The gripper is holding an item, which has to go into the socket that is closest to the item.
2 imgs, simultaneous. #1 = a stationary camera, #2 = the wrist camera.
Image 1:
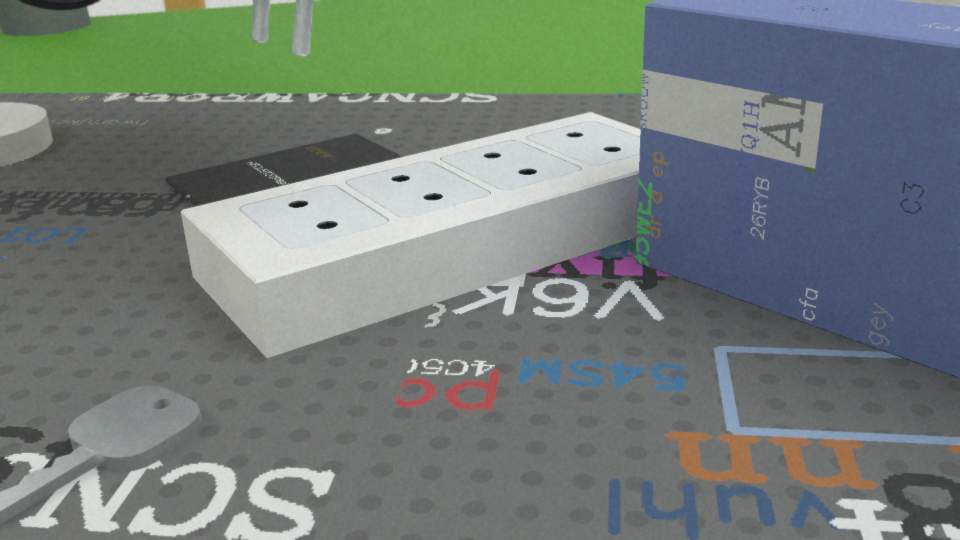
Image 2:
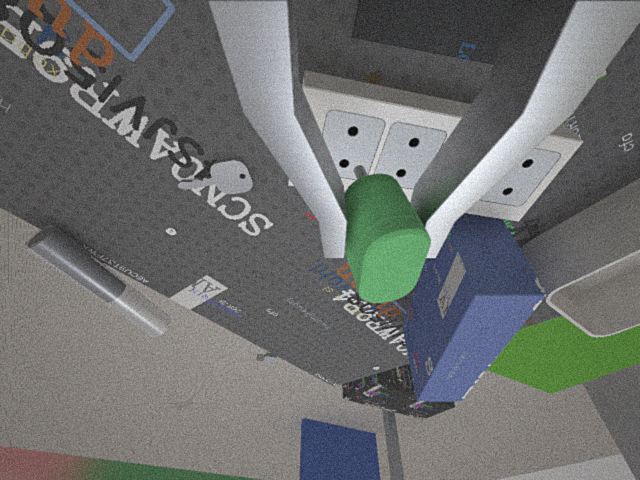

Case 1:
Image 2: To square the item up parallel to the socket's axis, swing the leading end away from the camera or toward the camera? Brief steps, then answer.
Leading end at (356, 187)
30 mm back along its center line: (379, 239)
If it were straight, that would be at (363, 237)
The difference has a component of 4.5 px away from the camera
At about 1.99 px/mm, that's 4.5 / 1.99 = 2.3 mm
Its back end leans asin(2.3 / 30) = 4° that way, so its leading end points toward the camera
Answer: away
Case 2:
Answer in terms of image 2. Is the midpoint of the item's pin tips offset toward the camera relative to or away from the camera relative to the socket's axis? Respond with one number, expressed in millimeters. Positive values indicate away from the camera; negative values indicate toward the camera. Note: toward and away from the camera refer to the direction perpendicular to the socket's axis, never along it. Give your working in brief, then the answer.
Image 2: leading end at (356, 187), socket at (348, 148)
Image 1: leading end at (279, 47), socket at (312, 214)
Let g be the gap along the axis, d the offset away from image 2's camera, and s the offset to the right in image 2
s ≈ 1.4 mm
In image 2 it looks 16.4 mm out along the axis: 0.49 g + 0.87 d - 0.01 s = 16.4
In image 1 it looks 43.5 mm out along the axis: 0.93 g - 0.27 d + 0.25 s = 43.5
Solving: g = 44.6 mm, d = -6.2 mm
Answer: -6.2
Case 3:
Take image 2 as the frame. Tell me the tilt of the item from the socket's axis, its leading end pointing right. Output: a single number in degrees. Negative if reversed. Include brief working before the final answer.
Leading end at (356, 187)
30 mm back along its center line: (379, 239)
If it were straight, that would be at (363, 237)
The difference has a component of 16.1 px right
At about 2.84 px/mm, that's 16.1 / 2.84 = 5.7 mm
Its back end leans asin(5.7 / 30) = 11° that way, so its leading end points left
Answer: -11
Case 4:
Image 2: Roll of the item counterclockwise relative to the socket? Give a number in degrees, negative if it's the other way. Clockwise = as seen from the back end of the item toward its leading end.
11
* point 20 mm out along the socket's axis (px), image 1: (303, 144)
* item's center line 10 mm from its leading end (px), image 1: (282, 8)
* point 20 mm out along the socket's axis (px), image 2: (350, 169)
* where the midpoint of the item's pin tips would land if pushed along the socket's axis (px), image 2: (349, 136)
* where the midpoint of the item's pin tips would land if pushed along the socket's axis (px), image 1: (299, 208)
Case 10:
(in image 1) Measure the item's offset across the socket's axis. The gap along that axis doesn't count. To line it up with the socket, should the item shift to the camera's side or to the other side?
the camera's side
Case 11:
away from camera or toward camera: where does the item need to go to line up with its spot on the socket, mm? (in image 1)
toward camera, 5.7 mm
